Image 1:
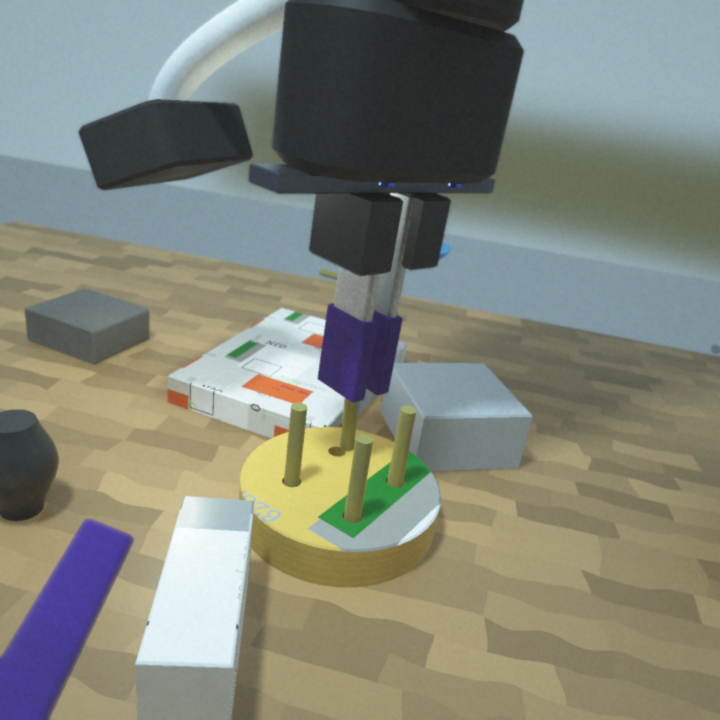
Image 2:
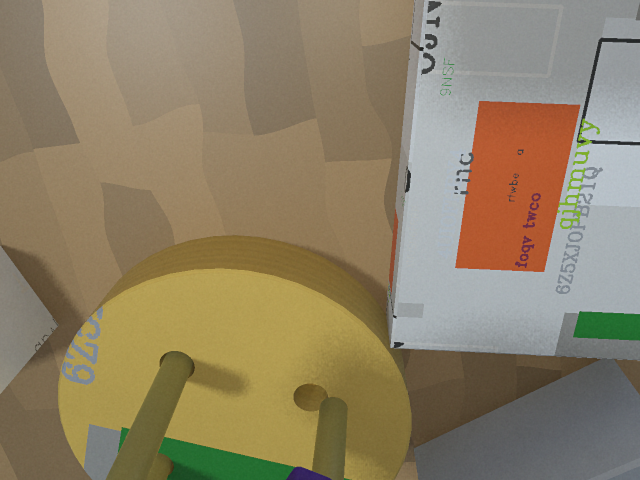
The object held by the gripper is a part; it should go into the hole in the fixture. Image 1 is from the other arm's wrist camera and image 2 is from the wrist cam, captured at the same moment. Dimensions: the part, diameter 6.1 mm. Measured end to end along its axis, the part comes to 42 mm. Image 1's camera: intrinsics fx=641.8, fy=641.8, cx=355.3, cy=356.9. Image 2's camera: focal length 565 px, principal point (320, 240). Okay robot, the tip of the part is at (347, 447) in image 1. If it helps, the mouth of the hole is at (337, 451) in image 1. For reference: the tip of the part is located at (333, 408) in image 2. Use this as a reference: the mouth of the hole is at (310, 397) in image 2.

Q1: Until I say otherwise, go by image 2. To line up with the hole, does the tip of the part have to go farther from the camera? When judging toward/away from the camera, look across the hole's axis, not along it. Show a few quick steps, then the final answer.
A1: Image 2: tip at (333, 408), hole at (310, 397)
Image 1: tip at (347, 447), hole at (337, 451)
Let g be the gap along the axis, d the offset away from image 2's camera, and s the offset to the right in image 2
s ≈ 5.1 mm
In image 2 it looks 1.9 mm out along the axis: 0.64 g + 0.77 d - 0.02 s = 1.9
In image 1 it looks 2.4 mm out along the axis: 0.83 g - 0.19 d + 0.52 s = 2.4
Solving: g = 0.2 mm, d = 2.4 mm
So: no
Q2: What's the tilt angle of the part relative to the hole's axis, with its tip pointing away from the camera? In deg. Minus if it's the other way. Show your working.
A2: Tip at (333, 408)
10 mm back along its center line: (330, 441)
If it were straight, that would be at (332, 442)
The difference has a component of 0.9 px closer to the camera
At about 3.82 px/mm, that's 0.9 / 3.82 = 0.2 mm
Its tail end leans asin(0.2 / 10) = 1° that way, so its tip points farther from the camera
So: 1
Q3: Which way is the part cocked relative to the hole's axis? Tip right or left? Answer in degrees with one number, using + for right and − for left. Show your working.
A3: Tip at (333, 408)
10 mm back along its center line: (330, 441)
If it were straight, that would be at (332, 442)
The difference has a component of 2.1 px left
At about 4.98 px/mm, that's 2.1 / 4.98 = 0.4 mm
Its tail end leans asin(0.4 / 10) = 2° that way, so its tip points right
So: 2
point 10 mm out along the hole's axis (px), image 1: (339, 431)
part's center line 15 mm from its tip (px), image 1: (349, 417)
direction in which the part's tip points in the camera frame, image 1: [-0.09, 0.89, 0.45]
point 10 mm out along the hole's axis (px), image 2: (307, 430)
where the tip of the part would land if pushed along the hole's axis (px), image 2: (333, 407)
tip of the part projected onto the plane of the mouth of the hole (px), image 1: (346, 447)
